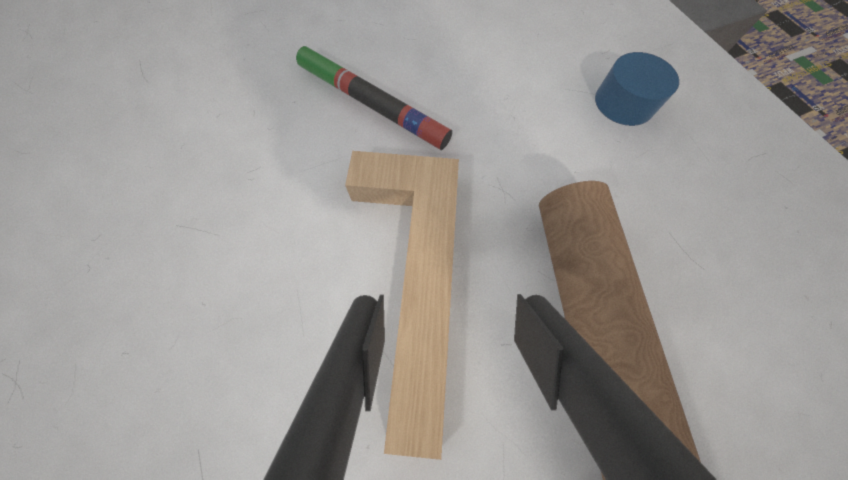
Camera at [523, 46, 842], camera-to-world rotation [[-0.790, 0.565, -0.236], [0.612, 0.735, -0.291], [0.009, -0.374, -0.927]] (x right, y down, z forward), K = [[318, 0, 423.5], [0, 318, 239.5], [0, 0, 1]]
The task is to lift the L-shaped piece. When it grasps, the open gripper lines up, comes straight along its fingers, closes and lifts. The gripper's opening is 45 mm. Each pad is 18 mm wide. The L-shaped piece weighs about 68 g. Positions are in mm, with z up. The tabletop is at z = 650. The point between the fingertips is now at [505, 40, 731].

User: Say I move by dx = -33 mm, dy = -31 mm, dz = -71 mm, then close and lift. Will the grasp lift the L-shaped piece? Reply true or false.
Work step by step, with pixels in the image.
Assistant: Open fingertips: [412, 259] and [486, 259]
Their height above the table: 10 mm
Way in: a finger hits the L-shaped piece at [410, 283].
Answer: false
